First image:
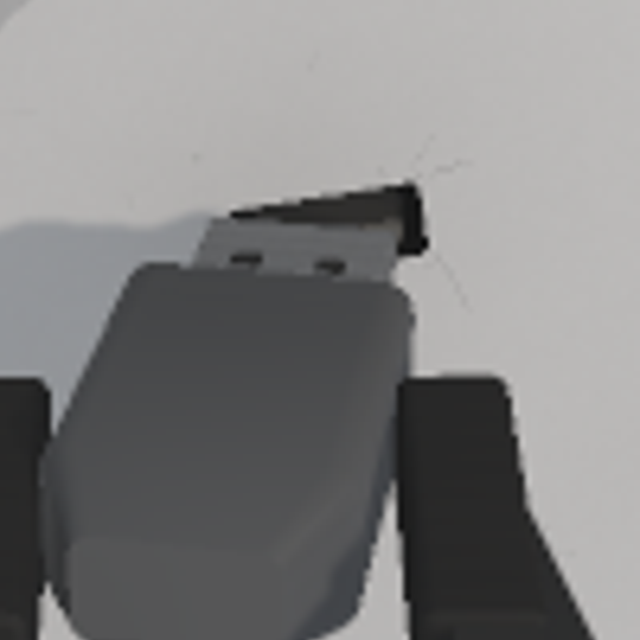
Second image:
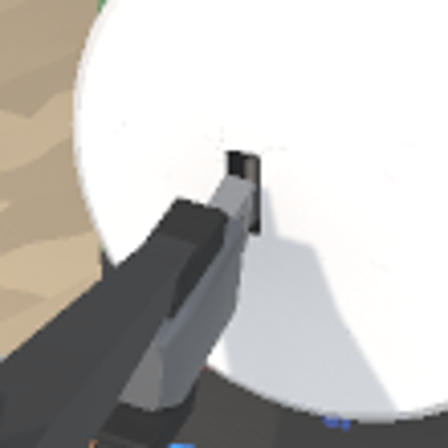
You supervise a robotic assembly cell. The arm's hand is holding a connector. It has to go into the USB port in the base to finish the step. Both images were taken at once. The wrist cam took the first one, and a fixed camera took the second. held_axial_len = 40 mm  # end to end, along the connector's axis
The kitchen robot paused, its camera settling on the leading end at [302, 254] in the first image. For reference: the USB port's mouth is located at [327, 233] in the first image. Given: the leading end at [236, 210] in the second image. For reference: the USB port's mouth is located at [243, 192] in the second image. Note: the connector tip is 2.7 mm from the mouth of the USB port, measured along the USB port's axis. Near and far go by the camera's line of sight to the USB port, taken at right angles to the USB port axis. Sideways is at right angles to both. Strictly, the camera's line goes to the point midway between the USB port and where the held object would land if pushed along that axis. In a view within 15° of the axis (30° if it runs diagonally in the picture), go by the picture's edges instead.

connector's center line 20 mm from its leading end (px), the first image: [246, 409]
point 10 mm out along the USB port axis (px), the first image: [331, 300]
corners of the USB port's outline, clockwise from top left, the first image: [223, 212], [418, 181], [430, 254], [237, 283]
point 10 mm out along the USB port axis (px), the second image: [218, 220]
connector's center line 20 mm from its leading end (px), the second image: [188, 290]
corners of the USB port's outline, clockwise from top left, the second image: [226, 149], [260, 154], [260, 236], [226, 230]
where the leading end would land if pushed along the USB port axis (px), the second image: [243, 203]
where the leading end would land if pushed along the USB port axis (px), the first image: [302, 236]

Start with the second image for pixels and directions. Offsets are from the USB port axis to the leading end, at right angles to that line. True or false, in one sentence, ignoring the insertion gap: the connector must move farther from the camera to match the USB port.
False, it must not move farther from the camera.

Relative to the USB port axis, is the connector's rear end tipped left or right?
right

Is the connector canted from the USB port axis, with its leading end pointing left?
yes

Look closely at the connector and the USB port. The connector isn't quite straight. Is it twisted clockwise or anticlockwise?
clockwise

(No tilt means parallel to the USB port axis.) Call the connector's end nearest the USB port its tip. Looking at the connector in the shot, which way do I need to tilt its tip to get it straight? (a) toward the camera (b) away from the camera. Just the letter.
b

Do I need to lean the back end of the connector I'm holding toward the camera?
Yes.
